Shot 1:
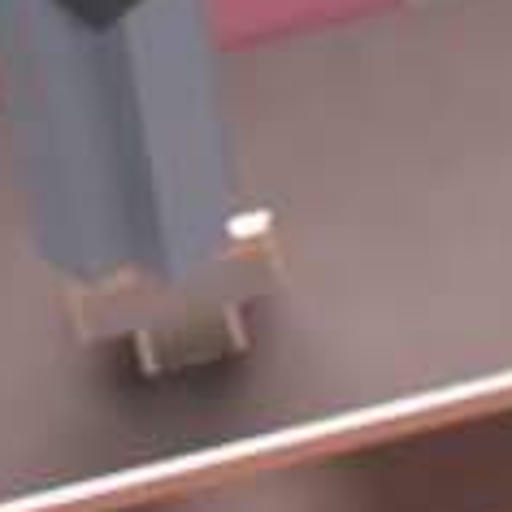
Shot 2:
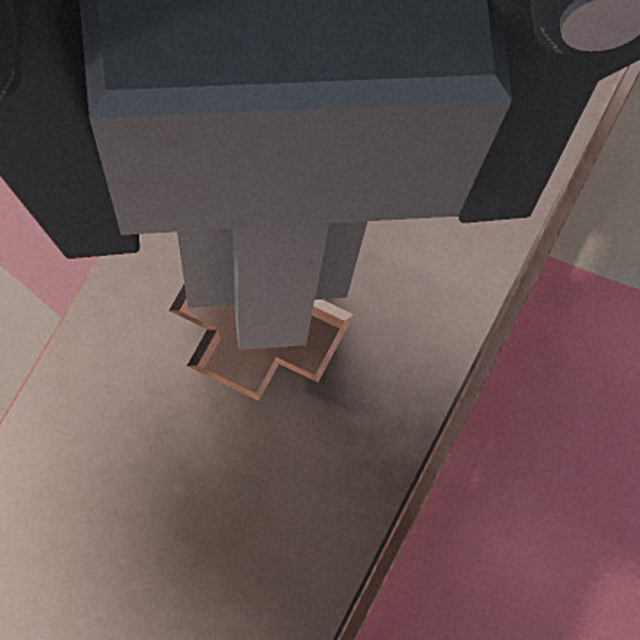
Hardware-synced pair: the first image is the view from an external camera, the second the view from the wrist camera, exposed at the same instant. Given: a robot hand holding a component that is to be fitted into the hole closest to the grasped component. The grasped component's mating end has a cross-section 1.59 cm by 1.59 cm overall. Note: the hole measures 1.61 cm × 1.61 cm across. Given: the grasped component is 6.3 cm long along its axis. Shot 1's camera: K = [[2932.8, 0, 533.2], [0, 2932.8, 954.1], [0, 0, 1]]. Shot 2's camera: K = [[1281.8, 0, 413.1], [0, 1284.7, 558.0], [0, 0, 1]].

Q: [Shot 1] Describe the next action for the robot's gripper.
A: Tilt the component's upper end 4.5 degrees to the left and 7.6 degrees nearer to the camera, pivoting on its lower end. Twist it 32.6 degrees clockwise, as seen from its upper end. Move the component 2 mm to the right. Then push it straight in.
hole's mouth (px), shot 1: [174, 278]
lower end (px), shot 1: [138, 225]
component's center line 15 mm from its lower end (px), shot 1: [109, 75]
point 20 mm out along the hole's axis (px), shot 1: [125, 113]
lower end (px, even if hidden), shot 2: [264, 271]
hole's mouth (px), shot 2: [261, 312]
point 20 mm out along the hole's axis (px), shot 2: [245, 223]
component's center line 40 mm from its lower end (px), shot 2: [274, 91]
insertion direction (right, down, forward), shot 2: [-0.04, 0.22, 0.97]
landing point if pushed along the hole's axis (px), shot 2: [269, 301]
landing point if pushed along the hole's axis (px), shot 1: [156, 281]
